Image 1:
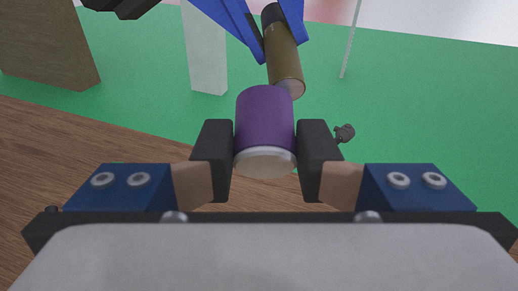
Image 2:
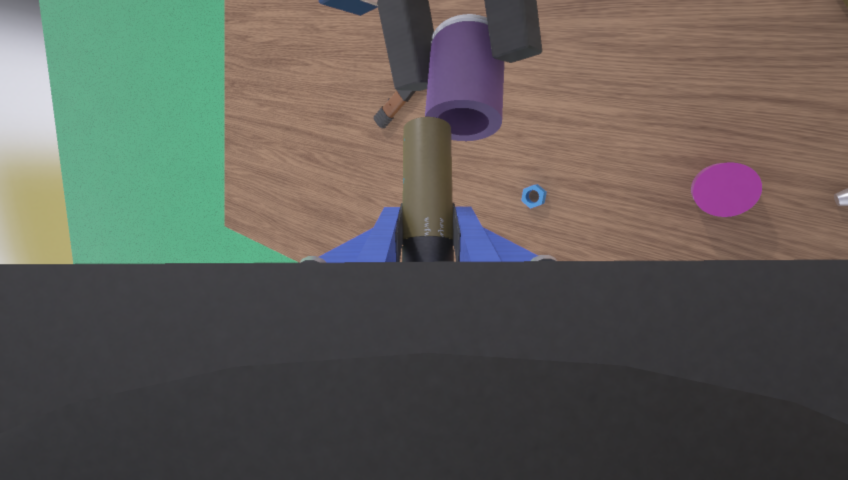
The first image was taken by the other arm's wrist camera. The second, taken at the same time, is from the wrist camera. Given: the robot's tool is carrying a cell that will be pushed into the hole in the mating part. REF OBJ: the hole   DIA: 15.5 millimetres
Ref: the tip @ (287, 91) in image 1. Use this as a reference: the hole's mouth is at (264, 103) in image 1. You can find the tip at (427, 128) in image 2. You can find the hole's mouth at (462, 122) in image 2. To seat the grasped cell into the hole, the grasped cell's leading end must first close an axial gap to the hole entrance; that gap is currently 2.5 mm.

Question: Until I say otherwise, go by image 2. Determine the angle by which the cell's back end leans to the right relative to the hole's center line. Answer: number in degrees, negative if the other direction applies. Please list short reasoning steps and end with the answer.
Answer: Tip at (427, 128)
30 mm back along its center line: (427, 225)
If it were straight, that would be at (418, 225)
The difference has a component of 9.2 px to the right
At about 3.55 px/mm, that's 9.2 / 3.55 = 2.6 mm
Its back end leans asin(2.6 / 30) = 5° that way, so its tip points to the left
Final answer: 5
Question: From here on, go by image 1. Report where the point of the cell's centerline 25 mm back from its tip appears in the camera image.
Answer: (280, 49)
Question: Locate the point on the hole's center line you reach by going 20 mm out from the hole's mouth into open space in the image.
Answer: (263, 67)
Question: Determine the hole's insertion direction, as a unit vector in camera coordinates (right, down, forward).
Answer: [0.00, 0.88, -0.48]
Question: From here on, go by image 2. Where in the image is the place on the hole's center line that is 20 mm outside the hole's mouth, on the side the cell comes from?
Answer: (458, 185)
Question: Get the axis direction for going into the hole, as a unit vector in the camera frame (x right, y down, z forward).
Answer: [0.08, -0.97, 0.22]
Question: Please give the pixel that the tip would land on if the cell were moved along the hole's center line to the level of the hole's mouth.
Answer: (427, 121)
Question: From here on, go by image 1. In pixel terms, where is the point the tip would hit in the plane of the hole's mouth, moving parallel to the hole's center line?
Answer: (288, 96)
